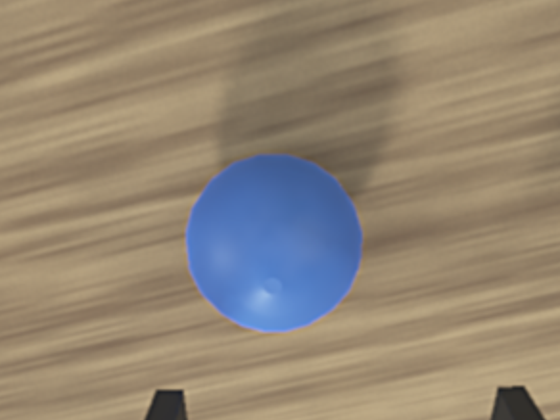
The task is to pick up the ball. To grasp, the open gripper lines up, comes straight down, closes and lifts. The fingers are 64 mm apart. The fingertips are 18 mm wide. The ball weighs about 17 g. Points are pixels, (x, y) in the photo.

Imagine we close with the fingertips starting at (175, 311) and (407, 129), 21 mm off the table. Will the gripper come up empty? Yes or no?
No
